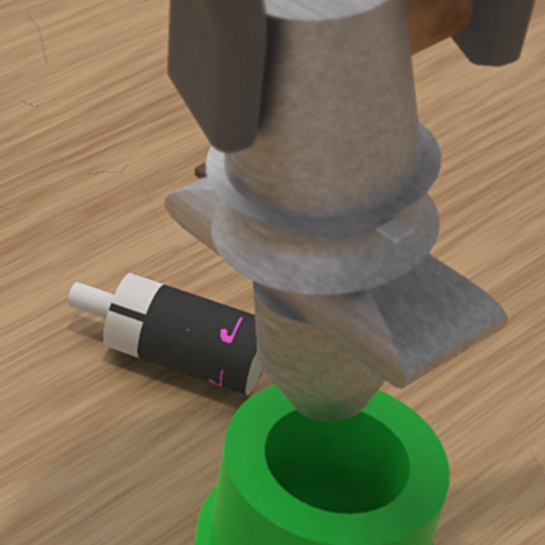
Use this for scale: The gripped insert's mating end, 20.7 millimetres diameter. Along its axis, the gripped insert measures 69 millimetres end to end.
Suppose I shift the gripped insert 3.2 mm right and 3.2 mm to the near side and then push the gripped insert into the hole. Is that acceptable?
No. Tilt the gripped insert's rear end 11 deg right, pivoting on its tip. Then make that move, and slide it straight in.
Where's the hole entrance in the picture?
(337, 457)
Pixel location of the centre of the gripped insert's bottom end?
(329, 393)
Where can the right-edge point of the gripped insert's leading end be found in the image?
(370, 397)
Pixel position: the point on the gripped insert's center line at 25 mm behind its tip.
(325, 260)
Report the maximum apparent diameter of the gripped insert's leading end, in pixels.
81
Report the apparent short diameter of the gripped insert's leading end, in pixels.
55
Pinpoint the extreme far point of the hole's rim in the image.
(348, 407)
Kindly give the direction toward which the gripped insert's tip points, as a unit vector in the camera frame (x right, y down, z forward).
[0.08, 0.79, 0.61]
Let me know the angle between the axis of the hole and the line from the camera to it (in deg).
44
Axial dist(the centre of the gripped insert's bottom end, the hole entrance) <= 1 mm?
No
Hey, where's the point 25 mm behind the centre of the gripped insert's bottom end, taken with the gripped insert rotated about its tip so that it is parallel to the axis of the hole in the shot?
(359, 265)
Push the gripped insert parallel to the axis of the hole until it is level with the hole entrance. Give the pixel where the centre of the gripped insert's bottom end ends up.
(319, 437)
